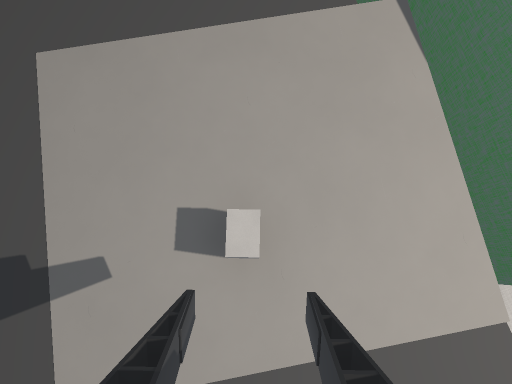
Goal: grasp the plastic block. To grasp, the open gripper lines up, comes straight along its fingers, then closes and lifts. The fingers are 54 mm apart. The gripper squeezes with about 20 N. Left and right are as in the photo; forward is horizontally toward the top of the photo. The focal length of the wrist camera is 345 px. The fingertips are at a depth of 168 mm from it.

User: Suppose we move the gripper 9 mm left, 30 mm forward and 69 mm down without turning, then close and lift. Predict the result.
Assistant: The fingers miss it, and close on air.
